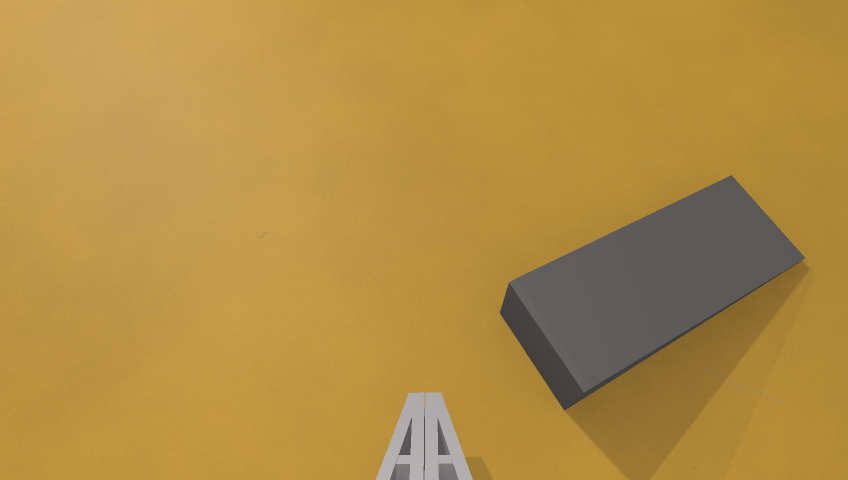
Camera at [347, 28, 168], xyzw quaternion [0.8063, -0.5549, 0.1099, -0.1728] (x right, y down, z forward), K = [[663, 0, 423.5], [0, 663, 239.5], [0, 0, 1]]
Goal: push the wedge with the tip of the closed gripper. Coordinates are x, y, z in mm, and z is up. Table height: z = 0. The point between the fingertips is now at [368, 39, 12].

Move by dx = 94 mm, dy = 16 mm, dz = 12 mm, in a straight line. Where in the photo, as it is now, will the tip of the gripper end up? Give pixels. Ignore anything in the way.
[494, 55]

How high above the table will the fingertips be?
24 mm

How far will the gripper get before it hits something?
All the way

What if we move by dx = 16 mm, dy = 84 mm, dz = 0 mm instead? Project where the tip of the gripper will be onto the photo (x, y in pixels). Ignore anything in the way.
[144, 237]
